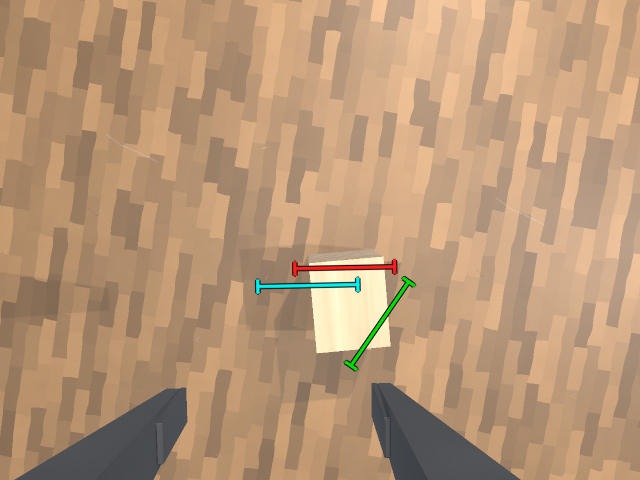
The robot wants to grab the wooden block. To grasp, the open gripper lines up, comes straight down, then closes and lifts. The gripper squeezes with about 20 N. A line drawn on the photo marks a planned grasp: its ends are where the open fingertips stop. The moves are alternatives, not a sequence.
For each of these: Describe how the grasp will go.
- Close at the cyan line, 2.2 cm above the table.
A finger hits the wooden block on the way in.
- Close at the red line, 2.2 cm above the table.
It's held firmly, and lifts cleanly.
